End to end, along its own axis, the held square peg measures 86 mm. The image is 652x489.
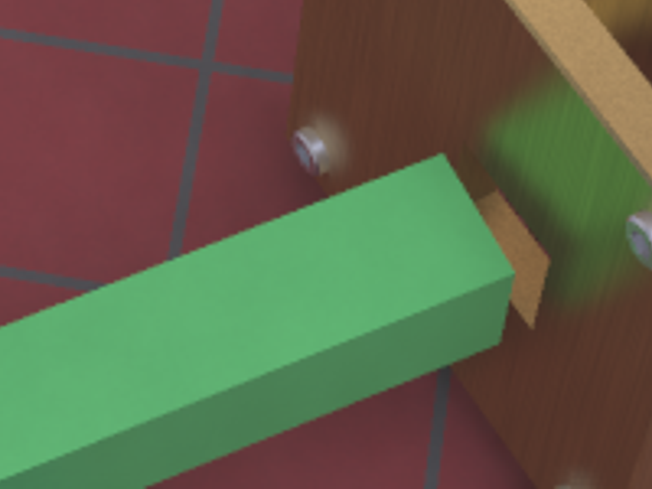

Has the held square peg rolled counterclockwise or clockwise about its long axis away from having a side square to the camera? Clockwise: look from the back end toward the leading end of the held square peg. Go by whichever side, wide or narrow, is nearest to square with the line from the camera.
counterclockwise

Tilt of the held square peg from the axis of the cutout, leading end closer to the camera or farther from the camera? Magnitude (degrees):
closer, 2°

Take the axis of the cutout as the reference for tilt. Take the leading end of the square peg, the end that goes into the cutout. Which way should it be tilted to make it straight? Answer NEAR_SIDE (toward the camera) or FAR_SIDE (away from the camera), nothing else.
FAR_SIDE

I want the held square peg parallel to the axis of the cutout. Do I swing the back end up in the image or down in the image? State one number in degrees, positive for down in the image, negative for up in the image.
5

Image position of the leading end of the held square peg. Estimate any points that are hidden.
(471, 248)

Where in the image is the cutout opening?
(497, 235)

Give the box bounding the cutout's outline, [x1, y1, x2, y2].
[447, 140, 550, 329]

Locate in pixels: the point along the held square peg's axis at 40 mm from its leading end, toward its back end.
(69, 409)

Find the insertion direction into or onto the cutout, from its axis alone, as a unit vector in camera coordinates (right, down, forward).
[0.89, -0.39, 0.24]

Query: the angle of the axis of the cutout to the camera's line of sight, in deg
69°

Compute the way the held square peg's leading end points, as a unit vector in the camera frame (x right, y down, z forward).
[0.93, -0.33, 0.18]

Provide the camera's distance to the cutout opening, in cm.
35.0 cm

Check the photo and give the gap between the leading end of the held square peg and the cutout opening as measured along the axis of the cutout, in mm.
2.9 mm

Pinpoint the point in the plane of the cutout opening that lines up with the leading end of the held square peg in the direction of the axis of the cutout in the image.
(497, 235)
